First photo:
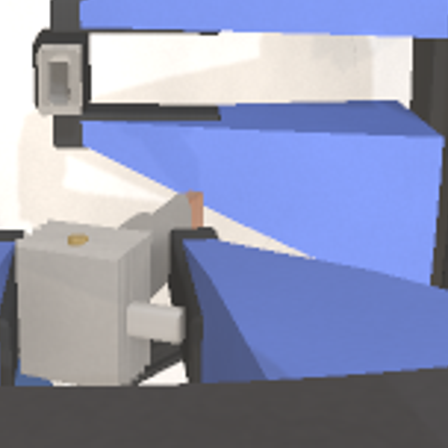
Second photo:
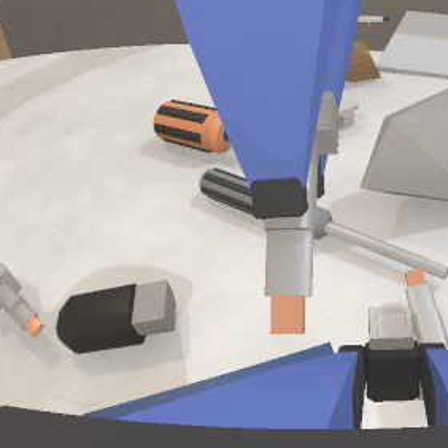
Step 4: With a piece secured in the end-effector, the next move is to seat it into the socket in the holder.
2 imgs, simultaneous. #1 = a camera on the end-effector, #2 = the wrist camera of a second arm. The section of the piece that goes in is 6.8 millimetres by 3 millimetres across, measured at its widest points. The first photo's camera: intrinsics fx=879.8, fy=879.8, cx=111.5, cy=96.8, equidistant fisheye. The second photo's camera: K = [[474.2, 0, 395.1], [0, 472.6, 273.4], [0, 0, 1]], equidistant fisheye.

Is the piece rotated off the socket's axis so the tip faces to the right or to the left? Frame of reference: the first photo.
Right
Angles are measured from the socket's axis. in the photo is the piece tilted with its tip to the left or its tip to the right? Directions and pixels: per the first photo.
right
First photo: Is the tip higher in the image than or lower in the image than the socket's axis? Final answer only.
Lower
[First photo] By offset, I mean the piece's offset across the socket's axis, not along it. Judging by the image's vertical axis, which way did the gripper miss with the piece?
Down
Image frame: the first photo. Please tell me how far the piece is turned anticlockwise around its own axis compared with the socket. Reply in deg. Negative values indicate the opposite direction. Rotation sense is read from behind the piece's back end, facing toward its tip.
0.0
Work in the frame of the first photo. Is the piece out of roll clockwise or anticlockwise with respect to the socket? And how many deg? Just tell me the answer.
0.0 deg
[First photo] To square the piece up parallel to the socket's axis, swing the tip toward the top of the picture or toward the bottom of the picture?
Up
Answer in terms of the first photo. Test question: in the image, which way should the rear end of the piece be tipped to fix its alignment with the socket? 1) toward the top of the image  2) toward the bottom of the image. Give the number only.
2
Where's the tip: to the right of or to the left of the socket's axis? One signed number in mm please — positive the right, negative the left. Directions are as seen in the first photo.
23
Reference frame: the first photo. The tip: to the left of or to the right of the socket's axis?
Right
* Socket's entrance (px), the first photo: x=59, y=83
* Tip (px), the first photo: x=195, y=210
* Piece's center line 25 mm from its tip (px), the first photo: x=142, y=255
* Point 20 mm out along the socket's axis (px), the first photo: x=53, y=106
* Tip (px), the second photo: x=287, y=334
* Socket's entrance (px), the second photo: x=390, y=311
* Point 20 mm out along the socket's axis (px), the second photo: x=388, y=231
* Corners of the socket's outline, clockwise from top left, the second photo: x=376, y=309, x=405, y=308, x=405, y=313, x=375, y=314
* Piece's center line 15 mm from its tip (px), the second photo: x=289, y=260
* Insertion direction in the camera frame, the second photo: [0.03, 0.96, 0.29]
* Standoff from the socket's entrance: 4 mm
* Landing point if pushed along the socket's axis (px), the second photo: x=289, y=353
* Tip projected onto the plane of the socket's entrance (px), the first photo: x=192, y=202
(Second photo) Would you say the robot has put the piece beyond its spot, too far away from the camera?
No
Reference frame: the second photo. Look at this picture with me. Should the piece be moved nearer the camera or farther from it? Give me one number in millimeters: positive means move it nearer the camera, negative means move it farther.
-20 mm
